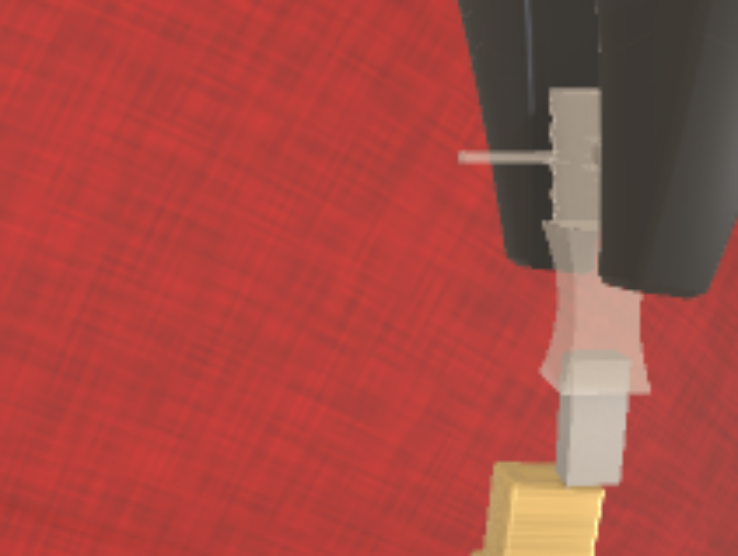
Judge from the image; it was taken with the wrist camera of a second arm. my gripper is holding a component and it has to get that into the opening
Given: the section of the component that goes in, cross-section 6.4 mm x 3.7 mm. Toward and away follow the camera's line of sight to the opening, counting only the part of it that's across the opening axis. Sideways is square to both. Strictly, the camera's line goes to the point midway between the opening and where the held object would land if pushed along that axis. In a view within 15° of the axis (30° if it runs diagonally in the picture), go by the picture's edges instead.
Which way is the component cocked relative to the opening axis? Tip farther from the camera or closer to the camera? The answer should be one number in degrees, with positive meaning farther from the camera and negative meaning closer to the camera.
7
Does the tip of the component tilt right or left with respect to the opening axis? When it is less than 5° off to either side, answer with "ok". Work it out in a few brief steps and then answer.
Tip at (587, 478)
30 mm back along its center line: (600, 202)
If it were straight, that would be at (616, 203)
The difference has a component of 17.1 px left
At about 9.95 px/mm, that's 17.1 / 9.95 = 1.7 mm
Its tail end leans asin(1.7 / 30) = 3° that way, so its tip points right
Final answer: ok
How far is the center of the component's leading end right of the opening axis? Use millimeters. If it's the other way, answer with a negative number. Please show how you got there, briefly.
Tip at (587, 478), opening at (548, 473)
Gap along the axis ≈ 0.8 mm
Pushed straight in, it lands at (585, 485)
Its miss has a component of 38.7 px right
Scale that way ≈ 8.81 px/mm
Offset = 38.7 / 8.81 = 4.4 mm
Final answer: 4.4
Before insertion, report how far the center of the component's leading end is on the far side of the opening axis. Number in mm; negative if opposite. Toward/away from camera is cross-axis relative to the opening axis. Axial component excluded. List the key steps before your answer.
Tip at (587, 478), opening at (548, 473)
Gap along the axis ≈ 0.8 mm
Pushed straight in, it lands at (585, 485)
Its miss has a component of 5.5 px closer to the camera
Scale that way ≈ 2.59 px/mm
Offset = 5.5 / 2.59 = 2.1 mm
Final answer: -2.1
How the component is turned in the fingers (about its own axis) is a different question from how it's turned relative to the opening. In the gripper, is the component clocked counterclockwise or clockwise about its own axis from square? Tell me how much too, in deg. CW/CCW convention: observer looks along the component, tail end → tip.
Can't tell exactly from this view: somewhere between 29° clockwise and 0°. A closer look or another angle would help.
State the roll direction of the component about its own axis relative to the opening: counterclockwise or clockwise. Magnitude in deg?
Can't tell exactly from this view: probably between 24° clockwise and 5° counterclockwise. I'd look again from closer, or from another side.
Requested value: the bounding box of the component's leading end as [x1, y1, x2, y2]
[554, 470, 619, 487]
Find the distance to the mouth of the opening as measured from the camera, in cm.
9.3 cm
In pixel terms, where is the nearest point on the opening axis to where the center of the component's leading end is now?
(549, 466)
